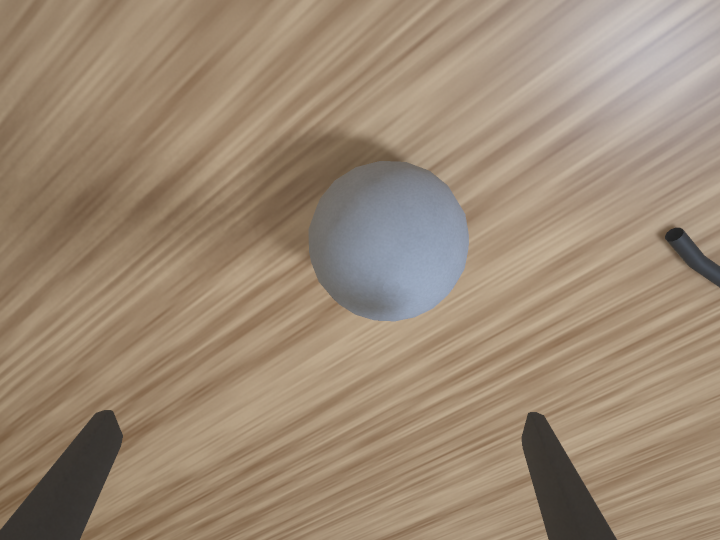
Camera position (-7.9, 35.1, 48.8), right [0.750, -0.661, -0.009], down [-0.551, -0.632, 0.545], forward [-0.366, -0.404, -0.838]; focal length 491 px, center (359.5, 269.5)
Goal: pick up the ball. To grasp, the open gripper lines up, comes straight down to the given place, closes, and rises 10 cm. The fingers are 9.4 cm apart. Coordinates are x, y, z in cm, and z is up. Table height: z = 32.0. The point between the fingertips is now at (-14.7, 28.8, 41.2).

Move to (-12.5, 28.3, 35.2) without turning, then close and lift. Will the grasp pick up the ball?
Yes.

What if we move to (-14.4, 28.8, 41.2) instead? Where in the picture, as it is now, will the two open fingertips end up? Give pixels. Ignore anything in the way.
(125, 418) and (534, 420)

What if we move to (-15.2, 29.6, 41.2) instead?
(73, 414) and (485, 417)
